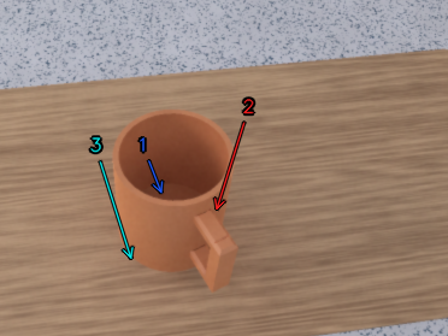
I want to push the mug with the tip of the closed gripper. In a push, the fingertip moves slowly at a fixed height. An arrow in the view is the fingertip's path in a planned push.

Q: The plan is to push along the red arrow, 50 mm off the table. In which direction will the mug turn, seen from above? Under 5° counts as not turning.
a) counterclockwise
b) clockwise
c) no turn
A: b
